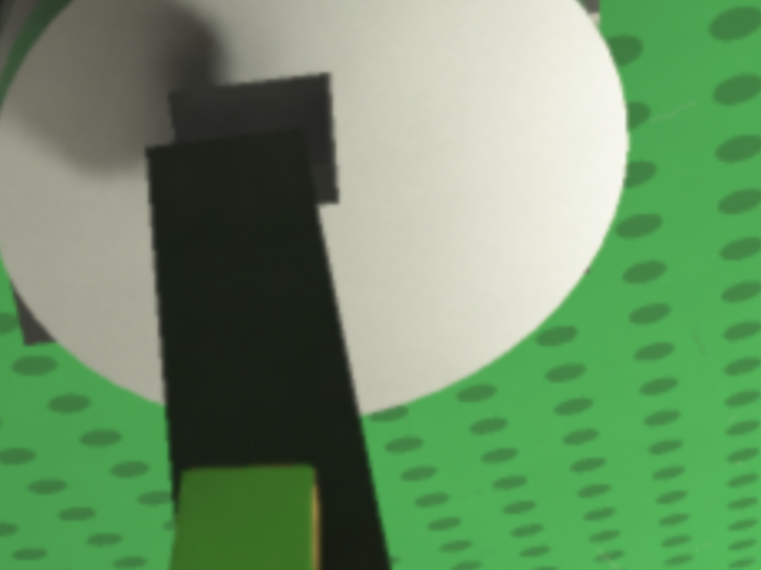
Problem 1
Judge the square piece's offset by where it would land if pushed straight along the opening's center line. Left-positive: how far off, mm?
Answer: 3 mm

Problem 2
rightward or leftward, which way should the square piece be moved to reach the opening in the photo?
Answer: rightward

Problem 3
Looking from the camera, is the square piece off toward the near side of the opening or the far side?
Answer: Far side
